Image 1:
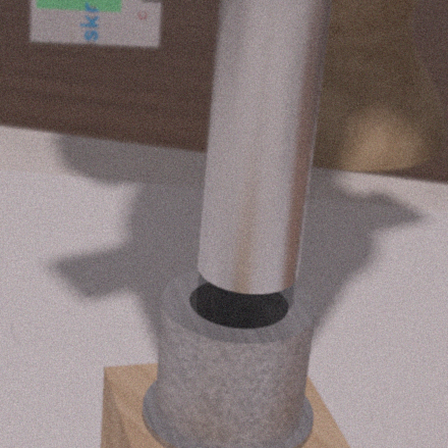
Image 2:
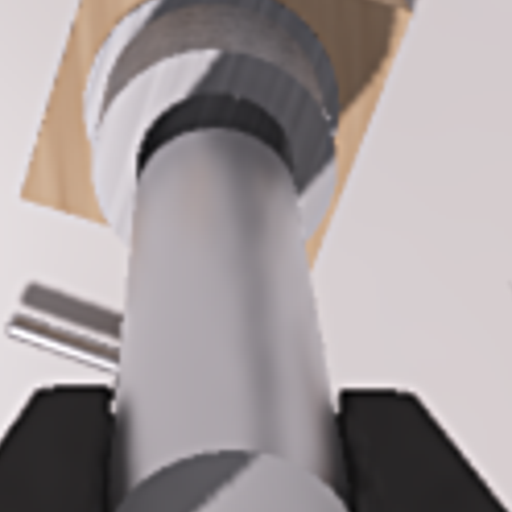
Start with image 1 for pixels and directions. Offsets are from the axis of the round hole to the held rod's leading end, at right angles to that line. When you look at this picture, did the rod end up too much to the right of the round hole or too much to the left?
right

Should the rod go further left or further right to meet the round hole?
left

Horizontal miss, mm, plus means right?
0.9 mm

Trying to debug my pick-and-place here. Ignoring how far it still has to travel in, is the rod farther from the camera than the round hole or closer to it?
Closer

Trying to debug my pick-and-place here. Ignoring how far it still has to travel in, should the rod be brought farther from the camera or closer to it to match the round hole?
Farther

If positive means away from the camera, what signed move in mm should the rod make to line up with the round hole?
+1.2 mm
